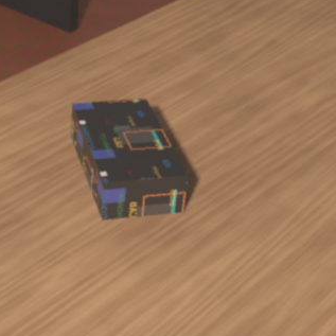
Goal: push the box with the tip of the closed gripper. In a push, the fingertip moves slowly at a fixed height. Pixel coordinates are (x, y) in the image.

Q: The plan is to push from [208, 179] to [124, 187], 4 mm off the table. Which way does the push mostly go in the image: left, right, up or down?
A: left

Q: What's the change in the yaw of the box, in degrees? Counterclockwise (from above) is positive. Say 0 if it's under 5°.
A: -40
